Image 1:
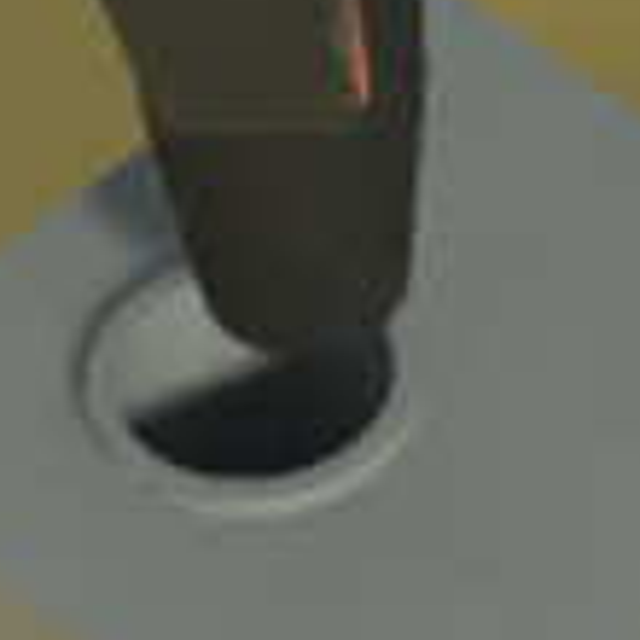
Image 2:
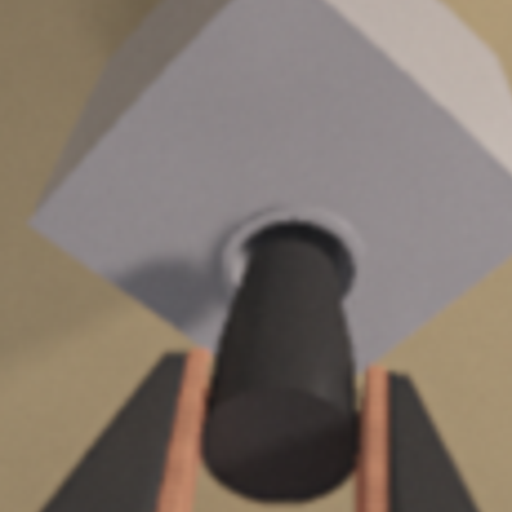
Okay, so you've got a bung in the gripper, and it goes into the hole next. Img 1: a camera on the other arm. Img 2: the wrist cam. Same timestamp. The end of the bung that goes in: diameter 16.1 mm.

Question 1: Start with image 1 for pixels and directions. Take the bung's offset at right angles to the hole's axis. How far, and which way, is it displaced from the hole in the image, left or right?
3.7 mm right
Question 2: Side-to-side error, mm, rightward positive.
3.7 mm
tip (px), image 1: (305, 278)
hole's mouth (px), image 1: (254, 373)
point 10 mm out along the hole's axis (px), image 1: (238, 255)
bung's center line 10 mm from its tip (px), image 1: (291, 156)
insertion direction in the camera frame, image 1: [0.05, 0.72, 0.69]
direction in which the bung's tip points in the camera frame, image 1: [0.05, 0.72, 0.69]
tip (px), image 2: (289, 280)
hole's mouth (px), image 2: (294, 271)
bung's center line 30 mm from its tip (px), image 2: (280, 437)
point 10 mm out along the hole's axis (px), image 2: (292, 314)
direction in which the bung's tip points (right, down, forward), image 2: [0.03, -0.67, 0.74]
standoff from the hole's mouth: 7.6 mm
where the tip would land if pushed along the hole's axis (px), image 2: (291, 249)
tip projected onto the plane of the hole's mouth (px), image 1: (316, 367)
